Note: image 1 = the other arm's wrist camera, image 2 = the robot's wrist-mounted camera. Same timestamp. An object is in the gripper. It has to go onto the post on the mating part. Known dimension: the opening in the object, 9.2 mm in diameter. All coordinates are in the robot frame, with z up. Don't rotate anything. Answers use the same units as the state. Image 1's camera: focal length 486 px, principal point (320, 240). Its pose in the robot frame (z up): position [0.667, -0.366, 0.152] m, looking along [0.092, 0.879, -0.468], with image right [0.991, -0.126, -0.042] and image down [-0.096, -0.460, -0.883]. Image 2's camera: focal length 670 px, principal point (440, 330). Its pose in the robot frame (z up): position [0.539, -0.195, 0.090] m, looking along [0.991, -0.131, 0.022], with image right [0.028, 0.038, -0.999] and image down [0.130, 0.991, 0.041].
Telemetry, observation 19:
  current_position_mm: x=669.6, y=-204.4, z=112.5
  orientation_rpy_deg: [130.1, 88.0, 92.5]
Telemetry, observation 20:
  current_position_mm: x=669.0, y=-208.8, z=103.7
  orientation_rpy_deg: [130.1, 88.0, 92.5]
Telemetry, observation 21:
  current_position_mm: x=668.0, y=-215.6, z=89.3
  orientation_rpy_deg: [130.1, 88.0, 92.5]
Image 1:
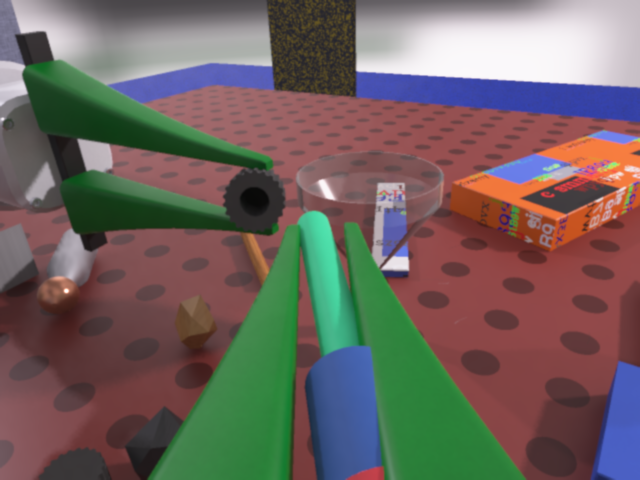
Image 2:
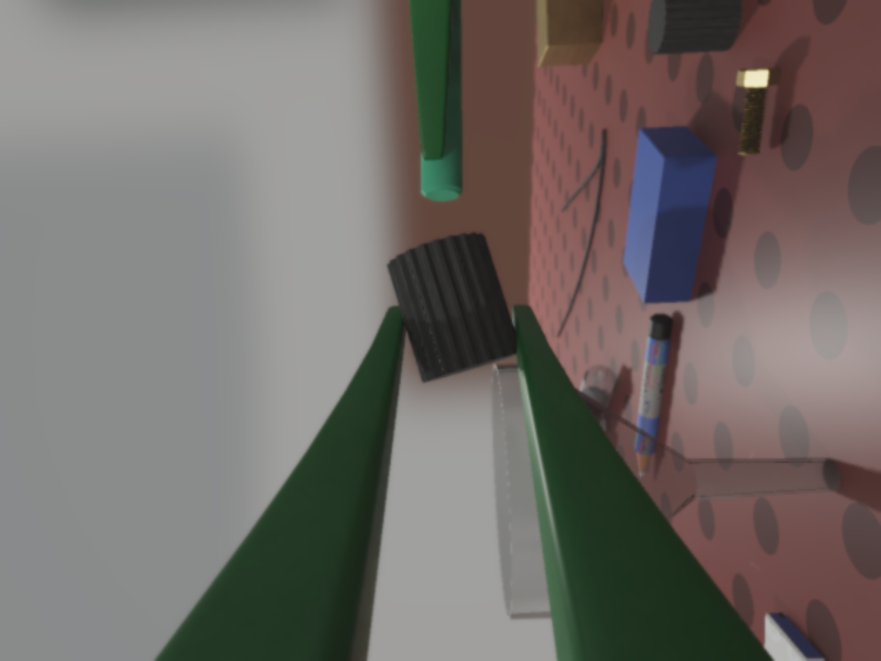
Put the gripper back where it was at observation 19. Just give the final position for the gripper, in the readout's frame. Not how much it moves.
x=669.6, y=-204.4, z=112.5

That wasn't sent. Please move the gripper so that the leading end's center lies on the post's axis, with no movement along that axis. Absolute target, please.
x=684.1, y=-215.6, z=88.5

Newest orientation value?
[130.1, 88.0, 92.5]

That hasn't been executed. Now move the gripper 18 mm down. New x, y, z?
x=668.0, y=-215.6, z=71.3
